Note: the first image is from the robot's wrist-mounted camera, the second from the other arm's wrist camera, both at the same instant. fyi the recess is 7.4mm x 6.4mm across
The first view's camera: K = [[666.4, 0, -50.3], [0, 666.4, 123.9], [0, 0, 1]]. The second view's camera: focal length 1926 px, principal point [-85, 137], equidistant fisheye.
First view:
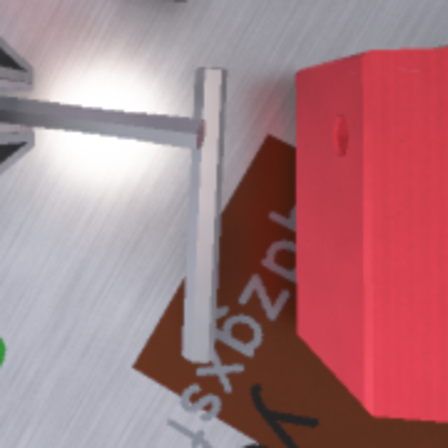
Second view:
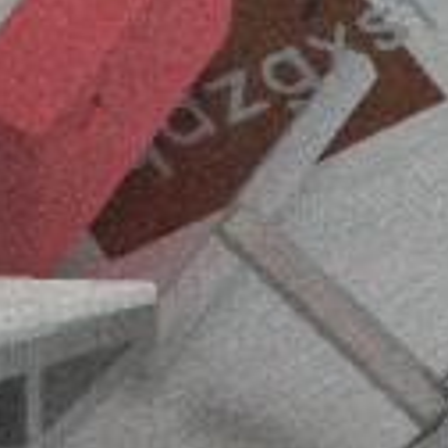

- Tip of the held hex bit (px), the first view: [202, 134]
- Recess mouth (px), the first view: [340, 135]
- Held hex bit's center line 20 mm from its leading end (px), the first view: [102, 121]
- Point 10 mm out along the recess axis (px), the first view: [279, 135]
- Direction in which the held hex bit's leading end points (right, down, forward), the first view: [0.86, 0.12, -0.50]
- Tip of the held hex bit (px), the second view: [229, 215]
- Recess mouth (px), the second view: [91, 116]
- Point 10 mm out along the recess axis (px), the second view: [154, 148]
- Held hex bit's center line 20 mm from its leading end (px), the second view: [336, 315]
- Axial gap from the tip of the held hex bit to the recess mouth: 22 mm
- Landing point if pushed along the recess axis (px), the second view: [89, 141]
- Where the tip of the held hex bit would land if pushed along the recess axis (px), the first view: [329, 134]
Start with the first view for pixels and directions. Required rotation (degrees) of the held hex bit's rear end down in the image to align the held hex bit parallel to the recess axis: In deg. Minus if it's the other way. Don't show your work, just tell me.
8
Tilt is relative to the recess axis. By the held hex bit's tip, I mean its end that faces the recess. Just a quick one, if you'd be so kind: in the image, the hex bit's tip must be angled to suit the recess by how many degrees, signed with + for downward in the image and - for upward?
-8°
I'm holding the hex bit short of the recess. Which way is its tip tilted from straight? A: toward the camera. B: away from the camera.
A
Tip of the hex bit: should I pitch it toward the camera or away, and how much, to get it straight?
Away, 17°
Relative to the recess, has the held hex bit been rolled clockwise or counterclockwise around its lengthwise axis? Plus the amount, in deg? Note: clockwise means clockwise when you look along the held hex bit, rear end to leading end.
Can't tell exactly from this view: probably between 24 degrees clockwise and 5 degrees counterclockwise. A closer look or another angle would help.
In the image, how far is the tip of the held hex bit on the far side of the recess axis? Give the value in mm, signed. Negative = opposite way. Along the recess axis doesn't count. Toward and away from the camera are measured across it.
6
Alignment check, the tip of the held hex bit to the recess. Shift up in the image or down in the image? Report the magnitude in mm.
0 mm
